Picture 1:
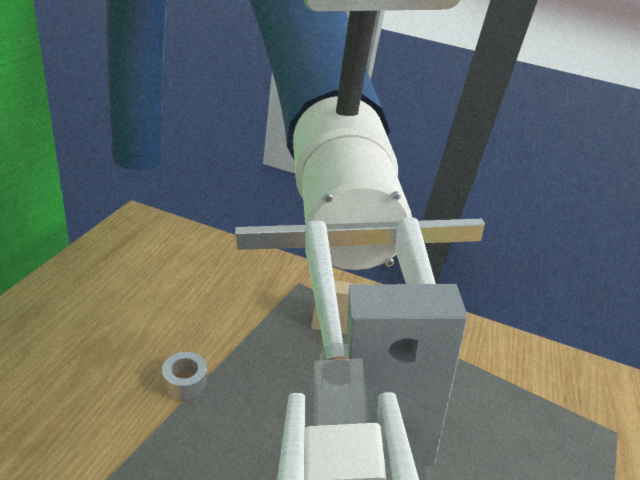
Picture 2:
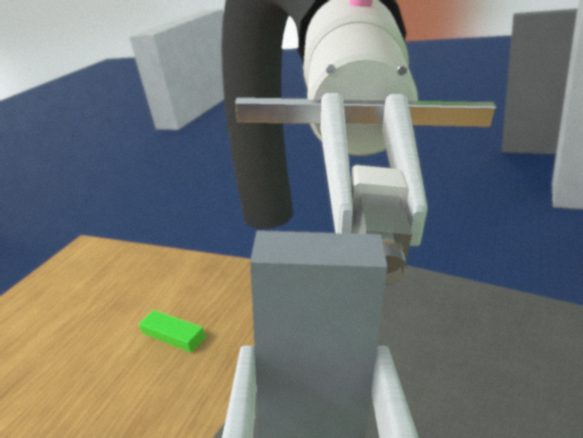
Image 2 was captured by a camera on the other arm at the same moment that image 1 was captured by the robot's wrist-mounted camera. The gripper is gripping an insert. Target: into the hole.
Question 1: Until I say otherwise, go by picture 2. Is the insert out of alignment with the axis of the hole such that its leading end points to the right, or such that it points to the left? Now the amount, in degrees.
0°
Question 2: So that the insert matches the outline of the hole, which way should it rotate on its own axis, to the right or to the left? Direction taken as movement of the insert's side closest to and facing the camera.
left
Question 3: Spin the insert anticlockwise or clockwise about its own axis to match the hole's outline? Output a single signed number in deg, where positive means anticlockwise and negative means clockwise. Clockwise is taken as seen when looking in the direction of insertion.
-4
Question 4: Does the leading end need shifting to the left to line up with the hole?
yes
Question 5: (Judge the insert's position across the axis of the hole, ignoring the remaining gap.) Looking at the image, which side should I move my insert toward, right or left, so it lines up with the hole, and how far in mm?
Left, 22 mm
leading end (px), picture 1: (338, 354)
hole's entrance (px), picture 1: (406, 351)
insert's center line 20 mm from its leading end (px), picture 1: (341, 407)
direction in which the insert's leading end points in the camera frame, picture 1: [-0.01, -0.57, 0.82]
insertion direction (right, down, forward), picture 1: [-0.01, -0.57, 0.82]
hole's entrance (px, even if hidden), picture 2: (316, 272)
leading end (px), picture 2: (388, 270)
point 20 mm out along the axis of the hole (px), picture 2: (316, 236)
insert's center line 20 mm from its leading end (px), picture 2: (381, 234)
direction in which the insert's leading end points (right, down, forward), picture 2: [-0.06, 0.51, -0.86]
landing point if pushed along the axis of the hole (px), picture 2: (389, 273)
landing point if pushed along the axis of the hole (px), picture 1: (338, 350)
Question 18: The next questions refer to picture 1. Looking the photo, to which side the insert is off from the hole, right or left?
Left
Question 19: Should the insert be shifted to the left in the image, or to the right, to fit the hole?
It should be shifted to the right.
